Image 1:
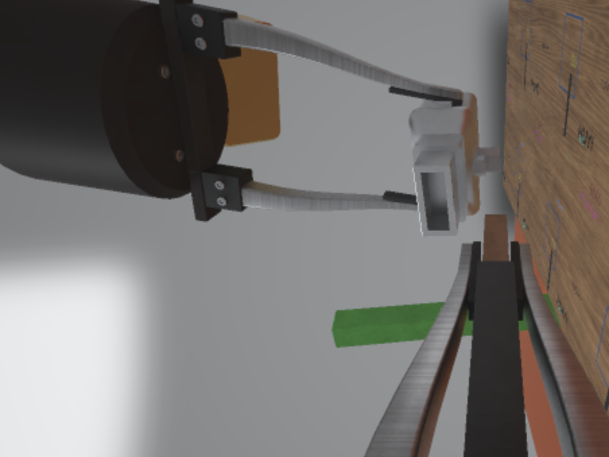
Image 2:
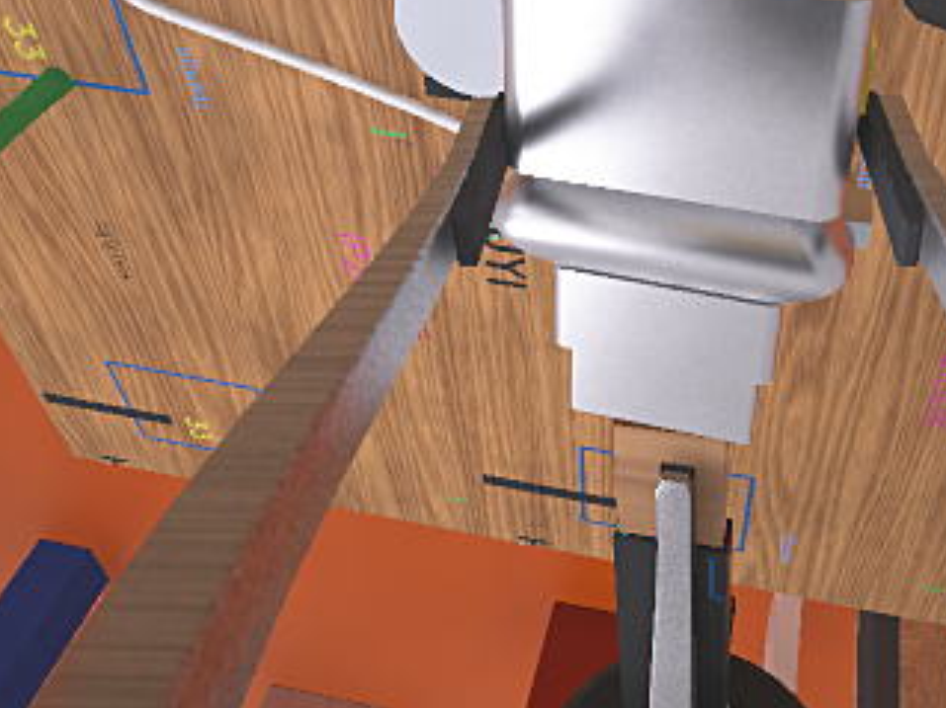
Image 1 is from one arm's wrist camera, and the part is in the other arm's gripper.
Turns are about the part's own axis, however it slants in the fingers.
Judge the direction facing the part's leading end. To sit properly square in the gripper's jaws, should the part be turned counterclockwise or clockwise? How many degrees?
clockwise, 12 degrees

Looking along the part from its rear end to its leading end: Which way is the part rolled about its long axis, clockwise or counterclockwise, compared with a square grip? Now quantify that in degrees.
clockwise, 12 degrees

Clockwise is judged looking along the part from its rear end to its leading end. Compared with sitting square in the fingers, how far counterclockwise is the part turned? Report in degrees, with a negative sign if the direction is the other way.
-12
